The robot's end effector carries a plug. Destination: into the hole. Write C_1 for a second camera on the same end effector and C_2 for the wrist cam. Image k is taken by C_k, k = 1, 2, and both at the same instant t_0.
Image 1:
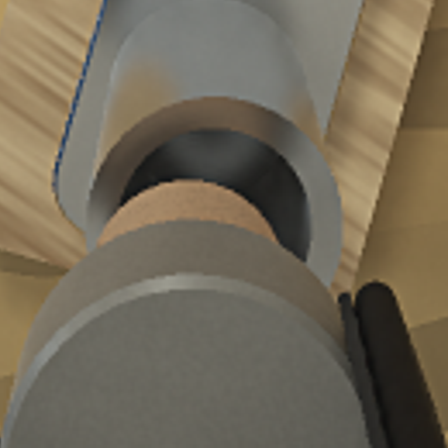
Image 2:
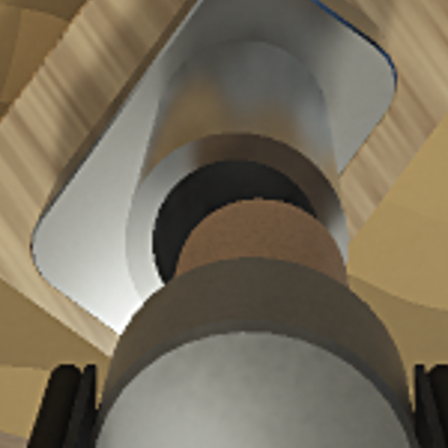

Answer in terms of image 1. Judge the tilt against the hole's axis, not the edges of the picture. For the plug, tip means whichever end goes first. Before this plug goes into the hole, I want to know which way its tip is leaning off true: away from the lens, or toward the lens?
Away from the lens
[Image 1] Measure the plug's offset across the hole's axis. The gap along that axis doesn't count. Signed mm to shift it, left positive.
-4.5 mm
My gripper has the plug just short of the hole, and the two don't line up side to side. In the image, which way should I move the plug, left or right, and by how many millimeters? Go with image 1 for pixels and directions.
Right, 4.5 mm
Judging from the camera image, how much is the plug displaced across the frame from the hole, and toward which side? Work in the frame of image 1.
4.5 mm toward the left
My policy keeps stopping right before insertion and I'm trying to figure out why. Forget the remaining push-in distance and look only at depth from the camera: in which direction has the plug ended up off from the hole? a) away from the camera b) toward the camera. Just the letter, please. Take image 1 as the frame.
a
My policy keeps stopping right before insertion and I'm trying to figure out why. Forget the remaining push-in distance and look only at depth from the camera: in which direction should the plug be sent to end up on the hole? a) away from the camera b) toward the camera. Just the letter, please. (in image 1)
b
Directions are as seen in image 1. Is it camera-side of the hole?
No.
